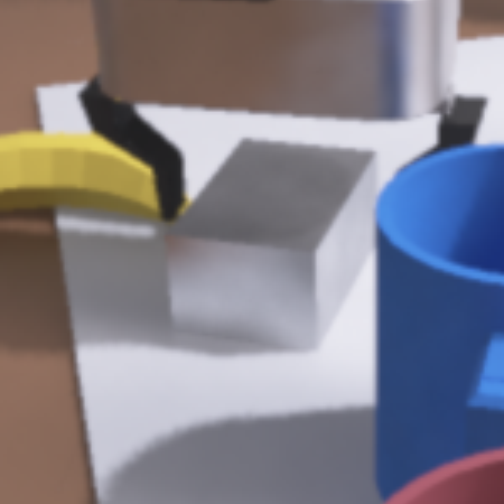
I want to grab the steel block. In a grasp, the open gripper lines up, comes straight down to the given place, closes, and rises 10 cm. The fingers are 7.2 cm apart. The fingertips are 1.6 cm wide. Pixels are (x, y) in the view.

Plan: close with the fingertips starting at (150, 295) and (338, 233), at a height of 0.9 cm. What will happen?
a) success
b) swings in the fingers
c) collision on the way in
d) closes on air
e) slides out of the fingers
c
